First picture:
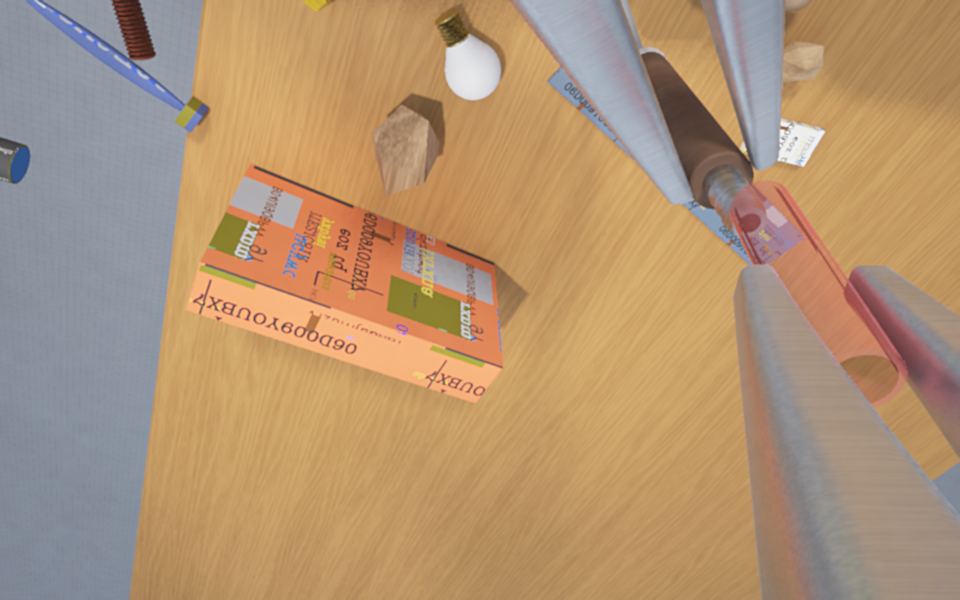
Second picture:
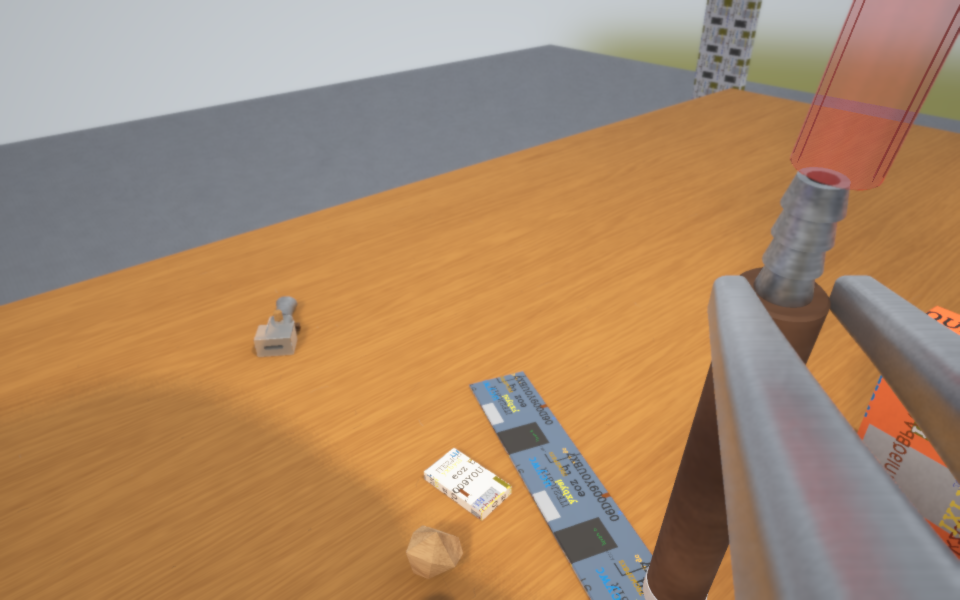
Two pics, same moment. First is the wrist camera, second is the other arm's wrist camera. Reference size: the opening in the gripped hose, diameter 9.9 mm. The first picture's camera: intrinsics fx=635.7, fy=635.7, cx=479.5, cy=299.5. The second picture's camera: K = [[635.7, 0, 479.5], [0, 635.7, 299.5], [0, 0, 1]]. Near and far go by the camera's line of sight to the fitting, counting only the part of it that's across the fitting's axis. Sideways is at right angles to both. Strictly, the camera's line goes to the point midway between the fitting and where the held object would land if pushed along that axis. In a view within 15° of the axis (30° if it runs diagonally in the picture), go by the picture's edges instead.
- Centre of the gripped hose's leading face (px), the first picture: (759, 206)
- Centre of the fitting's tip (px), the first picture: (749, 223)
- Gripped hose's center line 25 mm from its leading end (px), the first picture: (797, 272)
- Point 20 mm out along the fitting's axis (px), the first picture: (783, 272)
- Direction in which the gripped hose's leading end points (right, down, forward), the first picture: [0.09, -0.58, 0.81]
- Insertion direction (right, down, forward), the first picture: [0.03, -0.57, 0.82]
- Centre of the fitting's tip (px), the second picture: (823, 177)
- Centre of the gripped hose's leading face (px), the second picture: (834, 169)
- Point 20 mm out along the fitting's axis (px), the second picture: (874, 38)
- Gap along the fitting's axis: 0.41 cm
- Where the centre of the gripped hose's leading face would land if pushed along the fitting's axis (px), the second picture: (825, 196)
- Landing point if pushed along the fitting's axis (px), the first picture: (753, 197)

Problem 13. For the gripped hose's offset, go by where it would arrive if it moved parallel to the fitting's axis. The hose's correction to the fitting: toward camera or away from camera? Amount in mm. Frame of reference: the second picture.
Away from camera, 6.0 mm.

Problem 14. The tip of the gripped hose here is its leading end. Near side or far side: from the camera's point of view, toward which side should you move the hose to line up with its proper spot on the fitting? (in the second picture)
Far side

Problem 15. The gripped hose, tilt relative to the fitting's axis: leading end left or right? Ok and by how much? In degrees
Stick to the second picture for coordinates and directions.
4 degrees left

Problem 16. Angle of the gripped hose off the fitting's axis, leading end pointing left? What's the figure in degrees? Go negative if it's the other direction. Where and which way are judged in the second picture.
+4
